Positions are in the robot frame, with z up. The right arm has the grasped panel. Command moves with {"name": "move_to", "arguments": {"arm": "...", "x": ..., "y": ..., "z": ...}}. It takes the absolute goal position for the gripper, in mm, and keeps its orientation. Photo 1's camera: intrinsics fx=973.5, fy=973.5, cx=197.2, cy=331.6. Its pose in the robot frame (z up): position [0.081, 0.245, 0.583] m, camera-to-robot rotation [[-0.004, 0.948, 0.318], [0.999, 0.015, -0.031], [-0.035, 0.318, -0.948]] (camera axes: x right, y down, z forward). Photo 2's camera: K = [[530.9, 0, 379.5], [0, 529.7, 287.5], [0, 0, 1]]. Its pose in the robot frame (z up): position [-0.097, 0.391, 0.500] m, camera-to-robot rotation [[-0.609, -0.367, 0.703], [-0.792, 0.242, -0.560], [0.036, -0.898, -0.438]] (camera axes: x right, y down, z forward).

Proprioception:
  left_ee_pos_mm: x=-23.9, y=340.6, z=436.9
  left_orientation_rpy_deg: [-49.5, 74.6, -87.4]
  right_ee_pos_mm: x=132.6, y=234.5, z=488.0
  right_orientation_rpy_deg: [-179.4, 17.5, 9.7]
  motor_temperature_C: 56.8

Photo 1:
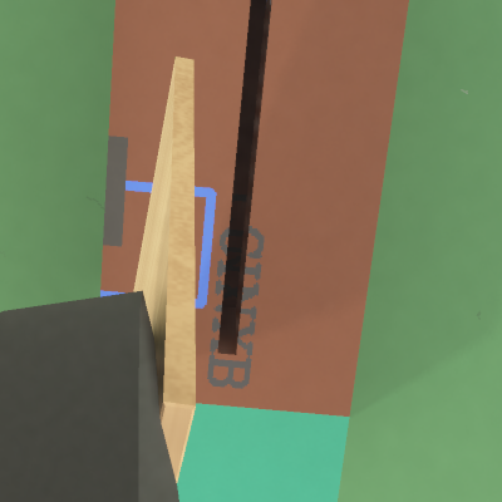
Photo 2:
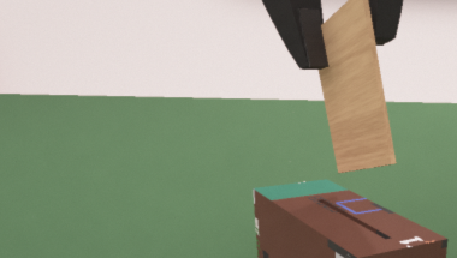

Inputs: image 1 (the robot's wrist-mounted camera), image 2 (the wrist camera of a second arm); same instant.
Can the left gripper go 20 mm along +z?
{"name": "move_to", "arguments": {"arm": "left", "x": -23.9, "y": 340.6, "z": 456.9}}
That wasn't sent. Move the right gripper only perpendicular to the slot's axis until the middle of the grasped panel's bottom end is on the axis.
{"name": "move_to", "arguments": {"arm": "right", "x": 122.0, "y": 249.6, "z": 488.0}}
